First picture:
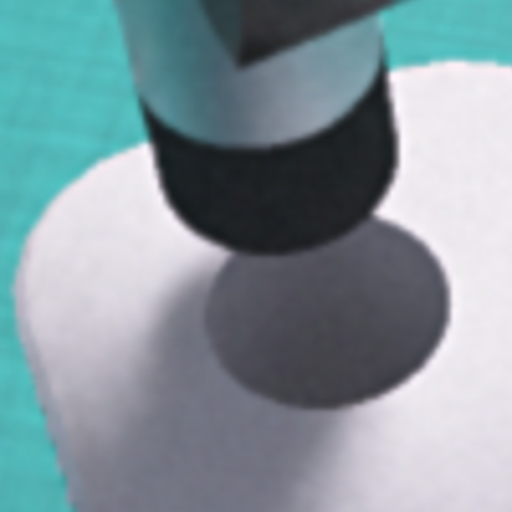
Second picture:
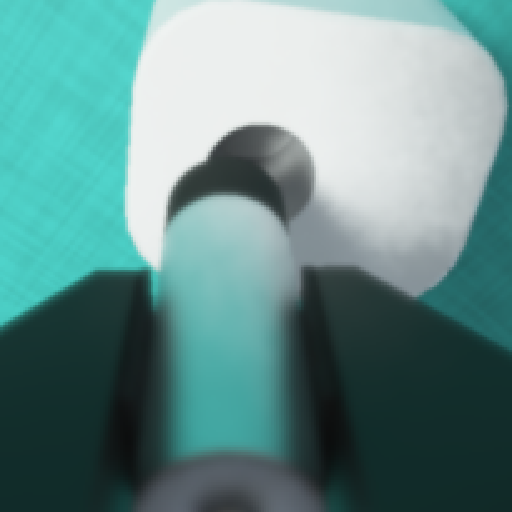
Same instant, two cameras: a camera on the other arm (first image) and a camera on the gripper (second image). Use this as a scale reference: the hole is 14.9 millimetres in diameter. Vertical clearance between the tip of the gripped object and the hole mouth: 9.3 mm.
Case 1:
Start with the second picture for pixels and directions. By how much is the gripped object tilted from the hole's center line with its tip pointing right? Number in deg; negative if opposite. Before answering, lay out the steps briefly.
Tip at x=225, y=211
30 mm back along its center line: x=227, y=359
If it were straight, that would be at x=227, y=356
The difference has a component of 0.4 px left
At about 10.9 px/mm, that's 0.4 / 10.9 = 0.0 mm
Its tail end leans asin(0.0 / 30) = 0° that way
Answer: 0

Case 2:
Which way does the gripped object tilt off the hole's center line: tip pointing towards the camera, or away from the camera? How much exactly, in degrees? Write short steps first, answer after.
Tip at x=225, y=211
30 mm back along its center line: x=227, y=359
If it were straight, that would be at x=227, y=356
The difference has a component of 3.1 px away from the camera
At about 8.77 px/mm, that's 3.1 / 8.77 = 0.4 mm
Its tail end leans asin(0.4 / 30) = 1° that way, so its tip points towards the camera
Answer: Towards, 1 degree
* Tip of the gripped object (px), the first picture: x=279, y=162
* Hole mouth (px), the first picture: x=328, y=308
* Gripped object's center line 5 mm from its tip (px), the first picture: x=268, y=109
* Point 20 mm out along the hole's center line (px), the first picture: x=292, y=97
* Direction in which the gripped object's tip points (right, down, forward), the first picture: [0.01, 0.55, 0.83]
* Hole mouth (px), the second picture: x=258, y=178
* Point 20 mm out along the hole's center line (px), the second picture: x=266, y=253
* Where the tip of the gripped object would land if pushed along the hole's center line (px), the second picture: x=224, y=179
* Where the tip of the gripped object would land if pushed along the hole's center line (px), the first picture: x=296, y=256
